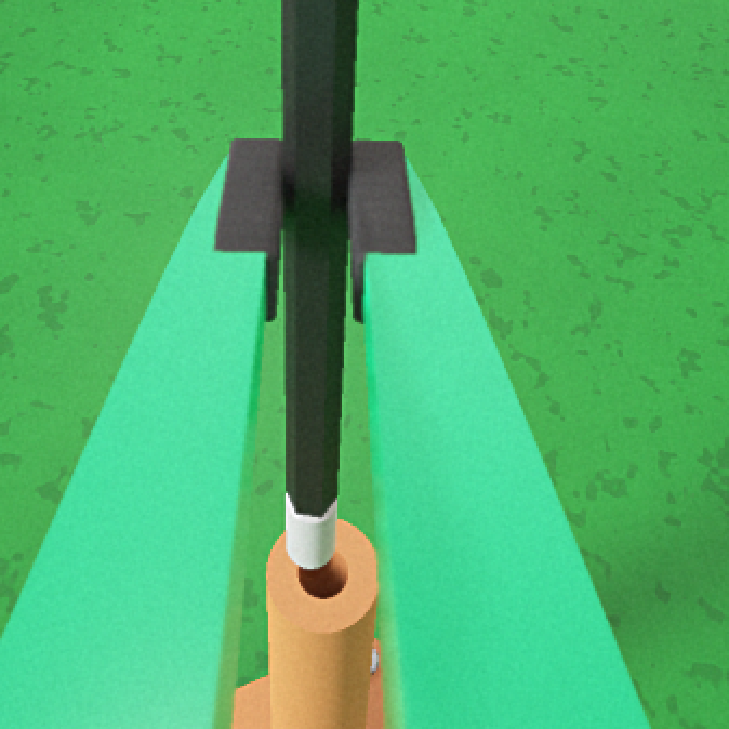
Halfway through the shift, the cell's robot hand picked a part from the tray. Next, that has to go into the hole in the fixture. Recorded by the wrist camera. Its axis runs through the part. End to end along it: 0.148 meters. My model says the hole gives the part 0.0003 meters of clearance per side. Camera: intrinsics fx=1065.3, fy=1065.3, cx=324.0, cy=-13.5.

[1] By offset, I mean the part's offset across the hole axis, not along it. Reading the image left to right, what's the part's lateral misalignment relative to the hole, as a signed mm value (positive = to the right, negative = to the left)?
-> -1.9 mm
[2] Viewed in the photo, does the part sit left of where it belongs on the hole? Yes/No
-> Yes
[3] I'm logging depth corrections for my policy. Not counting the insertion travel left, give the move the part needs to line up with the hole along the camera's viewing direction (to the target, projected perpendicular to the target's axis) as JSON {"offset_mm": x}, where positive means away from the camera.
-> {"offset_mm": 1.6}
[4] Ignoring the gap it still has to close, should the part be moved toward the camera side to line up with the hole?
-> No
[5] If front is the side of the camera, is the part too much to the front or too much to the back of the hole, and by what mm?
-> Too much to the front, 1.6 mm.
